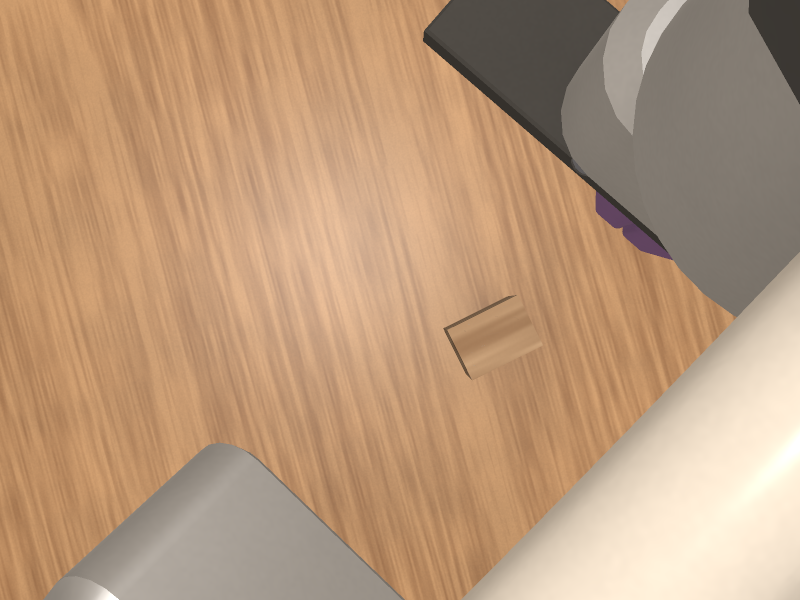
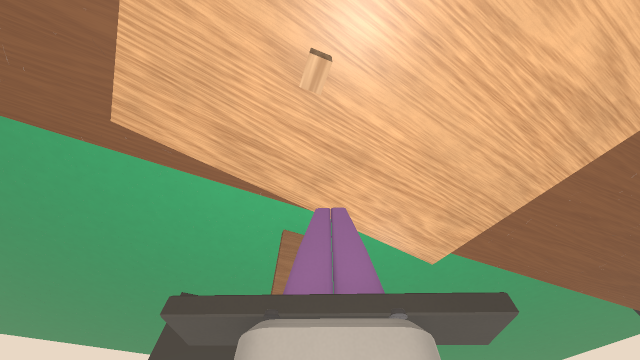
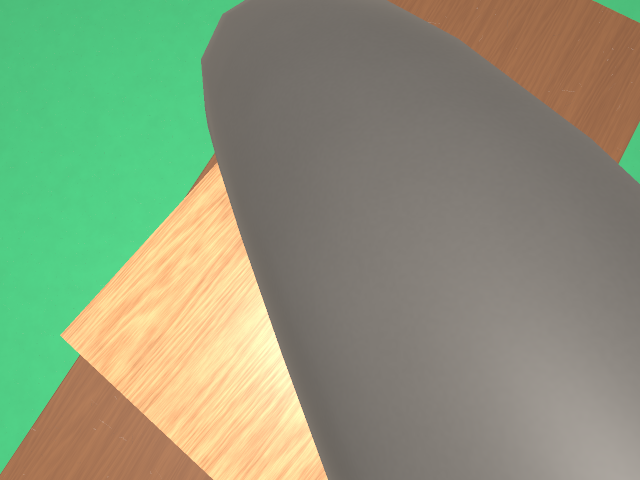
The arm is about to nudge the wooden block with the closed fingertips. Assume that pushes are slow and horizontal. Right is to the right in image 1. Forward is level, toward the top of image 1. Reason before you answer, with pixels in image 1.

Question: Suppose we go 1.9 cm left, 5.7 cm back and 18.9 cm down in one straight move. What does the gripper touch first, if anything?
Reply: Path of the gripper's tip: [626, 222] to [464, 402]
Height above the table: 17.3 cm to -1.7 cm
After 14.9 cm, a finger hits the wooden block at [488, 371].
Answer: The wooden block
